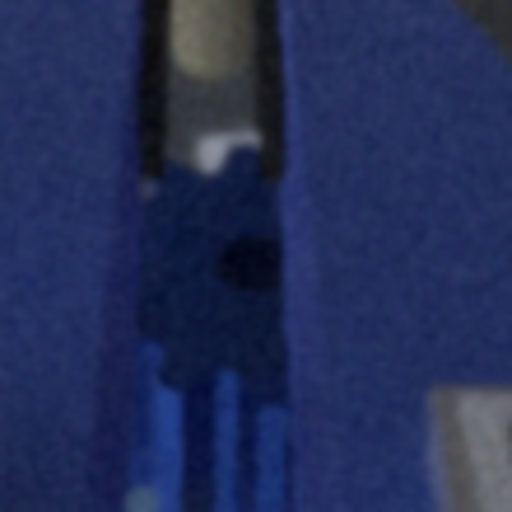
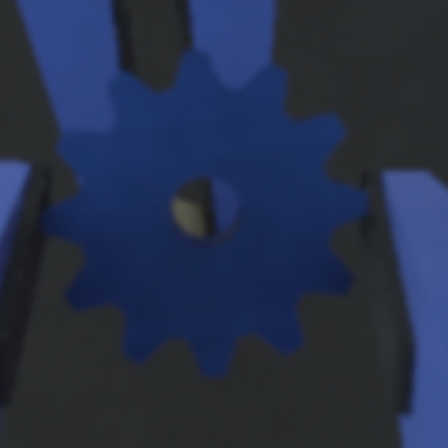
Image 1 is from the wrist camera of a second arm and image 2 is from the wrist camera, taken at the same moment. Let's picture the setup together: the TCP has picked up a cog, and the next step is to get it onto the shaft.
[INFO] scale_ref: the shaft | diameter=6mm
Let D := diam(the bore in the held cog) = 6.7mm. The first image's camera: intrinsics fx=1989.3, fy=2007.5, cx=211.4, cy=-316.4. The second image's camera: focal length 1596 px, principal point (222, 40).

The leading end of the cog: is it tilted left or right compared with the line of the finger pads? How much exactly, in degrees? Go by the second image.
0°

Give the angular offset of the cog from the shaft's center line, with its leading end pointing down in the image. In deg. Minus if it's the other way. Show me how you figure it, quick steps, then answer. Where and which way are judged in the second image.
Leading end at (205, 204)
10 mm back along its center line: (205, 209)
If it were straight, that would be at (205, 202)
The difference has a component of 7.1 px down in the image
At about 10.46 px/mm, that's 7.1 / 10.46 = 0.7 mm
Its back end leans asin(0.7 / 10) = 4° that way, so its leading end points up in the image
Final answer: -4

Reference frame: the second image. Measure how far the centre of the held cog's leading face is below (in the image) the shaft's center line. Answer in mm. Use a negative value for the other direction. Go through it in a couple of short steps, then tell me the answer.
Leading end at (205, 204), shaft at (176, 226)
Gap along the axis ≈ 17.2 mm
Pushed straight on, it lands at (205, 207)
Its miss has a component of 19.8 px up in the image
Scale that way ≈ 8.91 px/mm
Offset = 19.8 / 8.91 = 2.2 mm
Final answer: -2.2

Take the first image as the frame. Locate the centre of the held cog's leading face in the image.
(255, 263)

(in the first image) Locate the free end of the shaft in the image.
(211, 65)

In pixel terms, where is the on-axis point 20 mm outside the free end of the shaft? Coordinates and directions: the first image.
(211, 276)

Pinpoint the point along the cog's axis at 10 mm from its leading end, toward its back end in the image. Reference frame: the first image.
(252, 357)

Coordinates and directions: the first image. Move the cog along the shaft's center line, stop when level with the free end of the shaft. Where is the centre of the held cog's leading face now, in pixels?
(257, 78)
